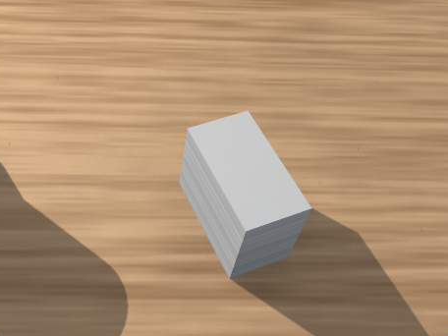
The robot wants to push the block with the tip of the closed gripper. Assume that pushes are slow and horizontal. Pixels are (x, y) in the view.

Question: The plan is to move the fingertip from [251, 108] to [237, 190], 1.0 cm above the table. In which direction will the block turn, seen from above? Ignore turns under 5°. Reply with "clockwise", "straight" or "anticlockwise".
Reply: anticlockwise
